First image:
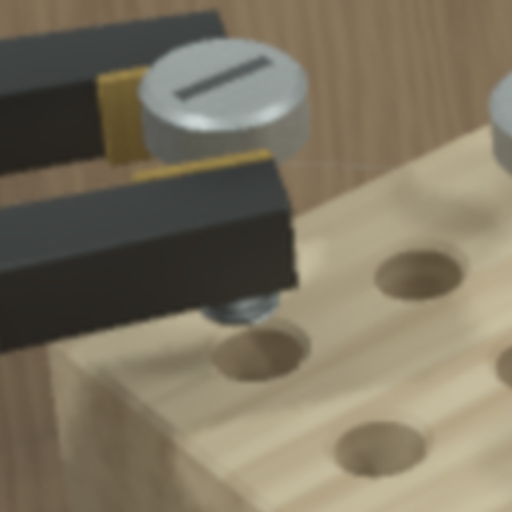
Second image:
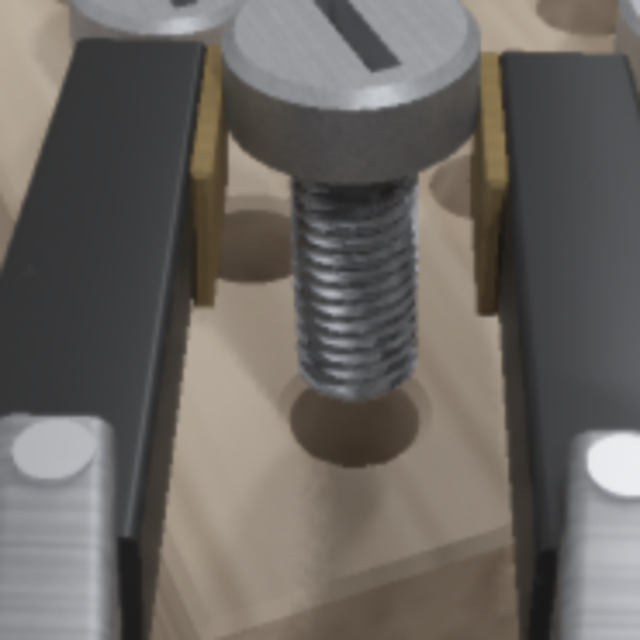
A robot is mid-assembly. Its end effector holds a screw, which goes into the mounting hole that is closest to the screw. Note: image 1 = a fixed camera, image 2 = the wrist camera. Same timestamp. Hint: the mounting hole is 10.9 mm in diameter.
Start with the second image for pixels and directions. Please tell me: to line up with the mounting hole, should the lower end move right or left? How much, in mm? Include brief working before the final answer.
Lower end at (357, 362), mounting hole at (354, 410)
Gap along the axis ≈ 6.9 mm
Pushed straight in, it lands at (354, 425)
Its miss has a component of 0.6 px right
Scale that way ≈ 12.13 px/mm
Offset = 0.6 / 12.13 = 0.0 mm
Answer: 0.0 mm

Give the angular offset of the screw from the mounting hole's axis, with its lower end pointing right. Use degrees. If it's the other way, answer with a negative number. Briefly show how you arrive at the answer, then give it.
Lower end at (357, 362)
30 mm back along its center line: (351, 48)
If it were straight, that would be at (367, 56)
The difference has a component of 16.6 px left
At about 13.69 px/mm, that's 16.6 / 13.69 = 1.2 mm
Its top leans asin(1.2 / 30) = 2° that way, so its lower end points right
Answer: 2

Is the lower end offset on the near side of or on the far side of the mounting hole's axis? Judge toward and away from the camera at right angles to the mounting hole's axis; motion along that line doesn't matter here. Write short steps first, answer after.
The second image: lower end at (357, 362), mounting hole at (354, 410)
The first image: lower end at (238, 306), mounting hole at (257, 349)
Let g be the gap along the axis, d the offset away from the second image's camera, and s the offset to the right in the second image
s ≈ 0.0 mm
In the second image it looks 3.8 mm out along the axis: 0.72 g + 0.7 d = 3.8
In the first image it looks -1.7 mm across the axis (right is positive): 0.99 d + 0.14 s = -1.7
Solving: g = 6.9 mm, d = -1.7 mm
Answer: near side

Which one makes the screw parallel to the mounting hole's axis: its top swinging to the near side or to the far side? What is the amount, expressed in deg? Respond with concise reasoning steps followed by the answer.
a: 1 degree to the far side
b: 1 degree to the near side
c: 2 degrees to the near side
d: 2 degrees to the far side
Lower end at (357, 362)
30 mm back along its center line: (351, 48)
If it were straight, that would be at (367, 56)
The difference has a component of 7.5 px to the far side
At about 7.73 px/mm, that's 7.5 / 7.73 = 1.0 mm
Its top leans asin(1.0 / 30) = 2° that way, so its lower end points to the near side
Answer: c
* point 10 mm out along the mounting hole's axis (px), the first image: (250, 282)
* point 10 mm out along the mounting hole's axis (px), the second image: (357, 319)
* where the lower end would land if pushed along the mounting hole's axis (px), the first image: (243, 351)

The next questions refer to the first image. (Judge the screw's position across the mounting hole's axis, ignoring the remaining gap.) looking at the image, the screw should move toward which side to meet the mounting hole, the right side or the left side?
the right side

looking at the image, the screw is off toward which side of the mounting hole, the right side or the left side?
the left side
